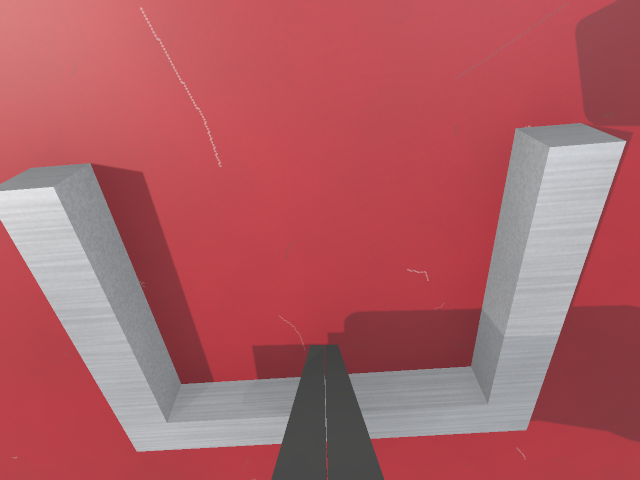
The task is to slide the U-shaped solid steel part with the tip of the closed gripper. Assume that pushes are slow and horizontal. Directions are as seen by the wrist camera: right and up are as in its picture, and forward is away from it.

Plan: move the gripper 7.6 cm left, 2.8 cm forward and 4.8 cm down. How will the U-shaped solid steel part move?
It slides, and turns counterclockwise by about 10° (seen from above).
